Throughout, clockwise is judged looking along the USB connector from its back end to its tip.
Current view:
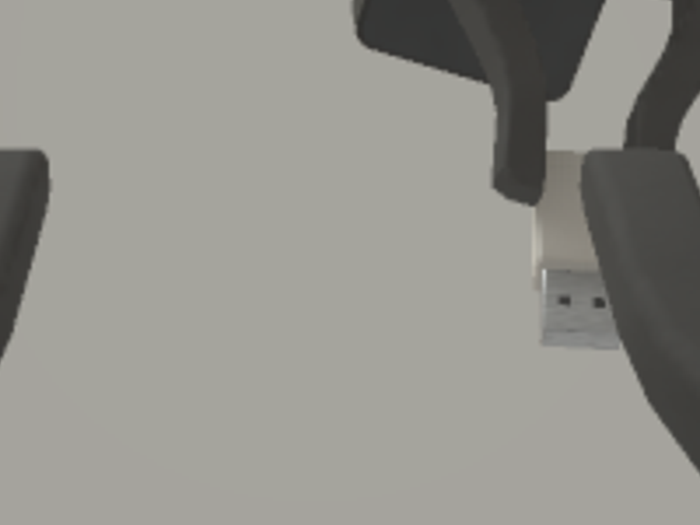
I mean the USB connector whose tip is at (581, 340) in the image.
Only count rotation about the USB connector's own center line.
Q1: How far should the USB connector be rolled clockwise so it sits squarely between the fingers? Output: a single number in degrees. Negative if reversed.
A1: -17.4

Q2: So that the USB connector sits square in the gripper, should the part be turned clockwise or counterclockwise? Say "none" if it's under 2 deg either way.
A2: Counterclockwise
